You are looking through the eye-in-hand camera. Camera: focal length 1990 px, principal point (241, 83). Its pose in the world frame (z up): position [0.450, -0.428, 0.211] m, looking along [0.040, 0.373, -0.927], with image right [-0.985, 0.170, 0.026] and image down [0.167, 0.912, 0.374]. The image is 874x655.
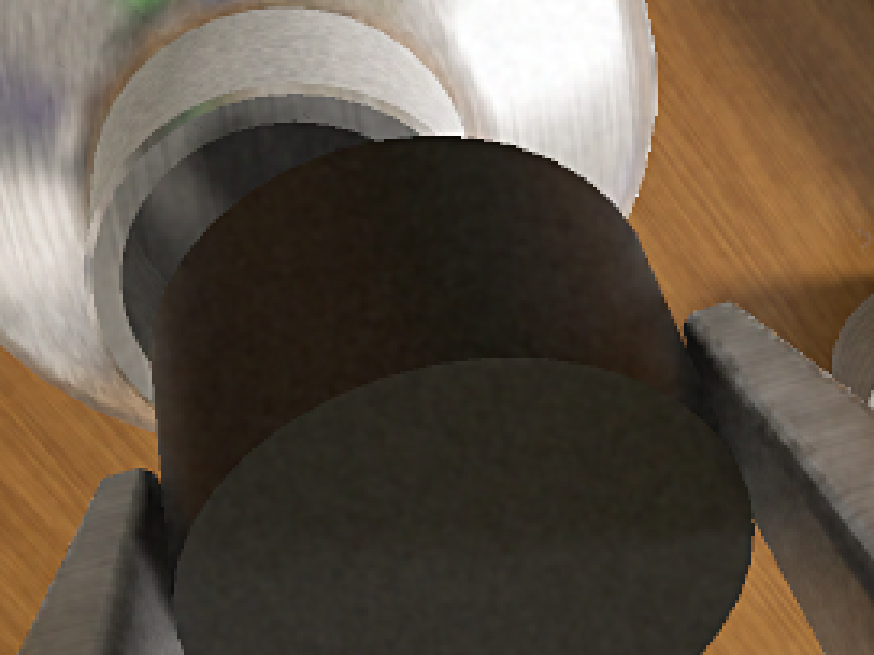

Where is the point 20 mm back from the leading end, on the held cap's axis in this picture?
(456, 545)
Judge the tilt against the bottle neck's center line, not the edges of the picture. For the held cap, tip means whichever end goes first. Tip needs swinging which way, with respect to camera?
Away from the camera.
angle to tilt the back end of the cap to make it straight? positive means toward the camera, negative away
+12°
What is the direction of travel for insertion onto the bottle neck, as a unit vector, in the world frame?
[0.00, 0.00, -1.00]
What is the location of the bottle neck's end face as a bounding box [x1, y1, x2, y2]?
[92, 94, 490, 450]
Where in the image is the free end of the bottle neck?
(291, 279)
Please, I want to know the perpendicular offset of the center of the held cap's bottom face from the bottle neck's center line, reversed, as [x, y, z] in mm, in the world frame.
[7.4, -3.1, 0.0]
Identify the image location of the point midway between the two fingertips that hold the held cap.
(433, 454)
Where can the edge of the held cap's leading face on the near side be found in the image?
(378, 137)
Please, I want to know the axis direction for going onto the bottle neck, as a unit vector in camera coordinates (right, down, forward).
[-0.03, -0.37, 0.93]
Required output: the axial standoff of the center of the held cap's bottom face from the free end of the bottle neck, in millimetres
6.8 mm
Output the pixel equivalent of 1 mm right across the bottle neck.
13.3
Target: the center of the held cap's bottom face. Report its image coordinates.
(404, 342)
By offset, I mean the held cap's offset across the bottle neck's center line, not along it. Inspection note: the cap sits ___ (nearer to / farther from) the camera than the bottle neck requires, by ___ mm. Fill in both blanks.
Farther from, 3.0 mm
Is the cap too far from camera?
Yes
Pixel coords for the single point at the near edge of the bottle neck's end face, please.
(261, 96)
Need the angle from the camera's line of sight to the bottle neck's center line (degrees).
28°
